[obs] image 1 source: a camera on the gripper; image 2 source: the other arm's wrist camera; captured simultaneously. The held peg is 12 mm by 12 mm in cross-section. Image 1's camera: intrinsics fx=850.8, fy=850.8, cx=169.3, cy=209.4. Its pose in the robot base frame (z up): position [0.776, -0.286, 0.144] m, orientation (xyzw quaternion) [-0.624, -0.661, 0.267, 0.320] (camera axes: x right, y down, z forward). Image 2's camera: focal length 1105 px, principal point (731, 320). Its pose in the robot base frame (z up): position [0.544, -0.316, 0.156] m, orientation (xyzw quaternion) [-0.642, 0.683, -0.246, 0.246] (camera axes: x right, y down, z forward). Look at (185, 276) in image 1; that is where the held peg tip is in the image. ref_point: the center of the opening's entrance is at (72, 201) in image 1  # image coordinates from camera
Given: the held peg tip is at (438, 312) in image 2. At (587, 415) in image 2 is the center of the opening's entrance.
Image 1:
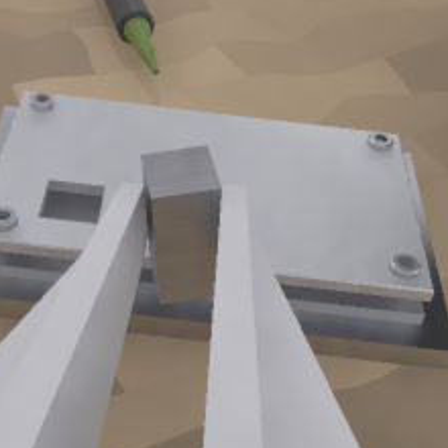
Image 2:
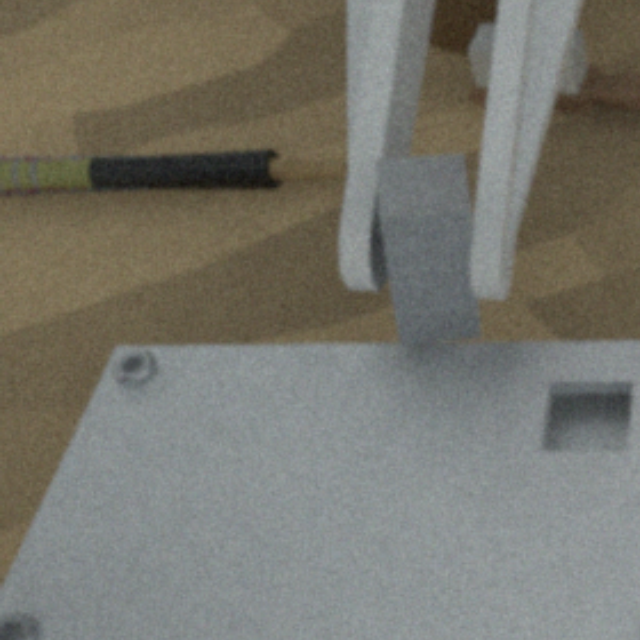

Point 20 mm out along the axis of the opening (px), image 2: (569, 326)
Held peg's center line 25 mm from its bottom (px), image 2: (423, 192)
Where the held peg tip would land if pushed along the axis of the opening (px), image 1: (184, 280)
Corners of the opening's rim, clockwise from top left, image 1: (48, 179), (105, 186), (97, 224), (37, 217)
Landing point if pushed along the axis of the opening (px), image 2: (439, 316)
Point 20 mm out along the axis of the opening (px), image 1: (74, 123)
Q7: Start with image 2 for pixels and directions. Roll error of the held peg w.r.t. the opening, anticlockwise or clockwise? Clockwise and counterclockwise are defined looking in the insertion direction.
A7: Anticlockwise
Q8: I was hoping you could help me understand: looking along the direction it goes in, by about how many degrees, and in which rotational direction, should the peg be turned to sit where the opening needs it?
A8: 14° clockwise
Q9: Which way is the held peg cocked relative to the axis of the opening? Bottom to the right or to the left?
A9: Left
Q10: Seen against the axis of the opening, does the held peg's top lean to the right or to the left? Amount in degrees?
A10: Right, 8°
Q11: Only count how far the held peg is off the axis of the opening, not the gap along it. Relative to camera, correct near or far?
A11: Near
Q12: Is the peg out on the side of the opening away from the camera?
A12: Yes
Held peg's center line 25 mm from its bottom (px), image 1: (180, 177)
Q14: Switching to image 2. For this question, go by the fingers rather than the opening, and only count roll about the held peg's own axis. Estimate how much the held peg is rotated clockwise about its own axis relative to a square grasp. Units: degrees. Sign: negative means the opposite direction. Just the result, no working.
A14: -14
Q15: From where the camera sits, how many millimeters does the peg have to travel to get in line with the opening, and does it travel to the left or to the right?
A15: 17.2 mm, to the right
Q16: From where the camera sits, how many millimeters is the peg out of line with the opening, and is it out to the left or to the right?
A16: 17.2 mm, to the left
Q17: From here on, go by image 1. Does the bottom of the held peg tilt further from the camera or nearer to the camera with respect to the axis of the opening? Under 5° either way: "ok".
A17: ok
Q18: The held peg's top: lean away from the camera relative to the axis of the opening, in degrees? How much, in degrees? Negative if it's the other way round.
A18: -1
